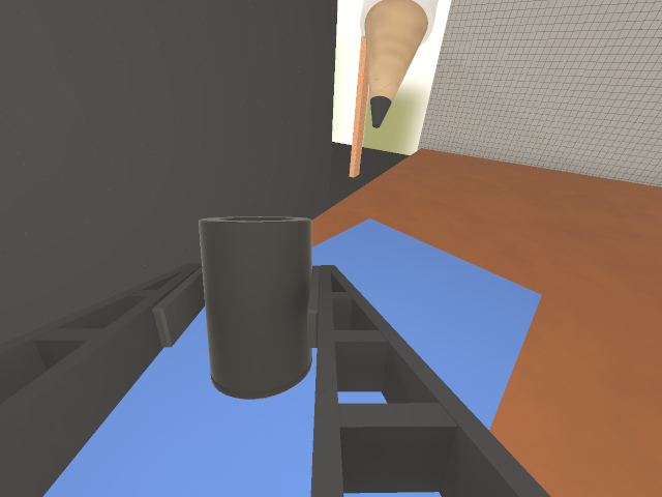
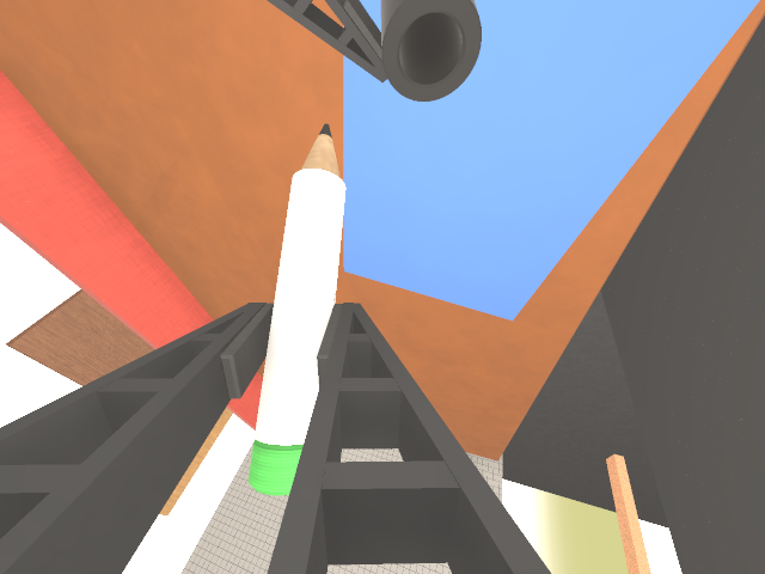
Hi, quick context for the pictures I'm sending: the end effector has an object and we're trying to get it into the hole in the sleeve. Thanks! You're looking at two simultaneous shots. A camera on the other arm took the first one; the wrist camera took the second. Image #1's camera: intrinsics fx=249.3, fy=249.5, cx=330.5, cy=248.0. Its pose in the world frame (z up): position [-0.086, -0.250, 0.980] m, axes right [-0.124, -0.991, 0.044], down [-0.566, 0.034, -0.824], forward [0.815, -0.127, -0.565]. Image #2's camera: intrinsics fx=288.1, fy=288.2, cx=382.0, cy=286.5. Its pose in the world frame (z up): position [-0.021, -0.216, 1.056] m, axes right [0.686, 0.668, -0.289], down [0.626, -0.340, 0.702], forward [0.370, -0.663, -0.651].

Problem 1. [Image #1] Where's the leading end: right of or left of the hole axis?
right
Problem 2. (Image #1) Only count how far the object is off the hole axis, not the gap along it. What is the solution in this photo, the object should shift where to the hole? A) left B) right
A
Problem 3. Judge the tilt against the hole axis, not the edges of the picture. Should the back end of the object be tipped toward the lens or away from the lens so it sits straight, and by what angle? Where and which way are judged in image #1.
Toward the lens, 5°
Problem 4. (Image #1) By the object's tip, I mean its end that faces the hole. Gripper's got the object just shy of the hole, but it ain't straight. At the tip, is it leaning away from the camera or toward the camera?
Toward
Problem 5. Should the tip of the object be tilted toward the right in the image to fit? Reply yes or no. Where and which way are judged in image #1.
yes
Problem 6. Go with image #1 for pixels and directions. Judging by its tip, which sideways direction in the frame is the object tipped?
Left
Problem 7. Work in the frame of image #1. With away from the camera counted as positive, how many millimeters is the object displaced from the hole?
-16.3 mm
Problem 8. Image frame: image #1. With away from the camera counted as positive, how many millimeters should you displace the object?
16.3 mm
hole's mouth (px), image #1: [258, 218]
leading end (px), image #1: [376, 126]
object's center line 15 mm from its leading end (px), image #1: [390, 51]
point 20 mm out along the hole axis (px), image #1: [255, 141]
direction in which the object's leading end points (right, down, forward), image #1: [-0.19, 0.98, 0.06]
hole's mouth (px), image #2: [430, 53]
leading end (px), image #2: [326, 125]
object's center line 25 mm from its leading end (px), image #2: [317, 202]
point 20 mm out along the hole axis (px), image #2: [437, 95]
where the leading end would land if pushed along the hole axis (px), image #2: [330, 84]
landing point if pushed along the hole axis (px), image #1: [372, 222]
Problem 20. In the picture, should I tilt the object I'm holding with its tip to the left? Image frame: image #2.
Yes
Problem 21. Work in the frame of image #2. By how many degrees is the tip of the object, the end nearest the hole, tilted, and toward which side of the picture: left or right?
4° to the right
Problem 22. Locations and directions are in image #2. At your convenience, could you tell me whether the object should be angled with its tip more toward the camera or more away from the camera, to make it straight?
Away
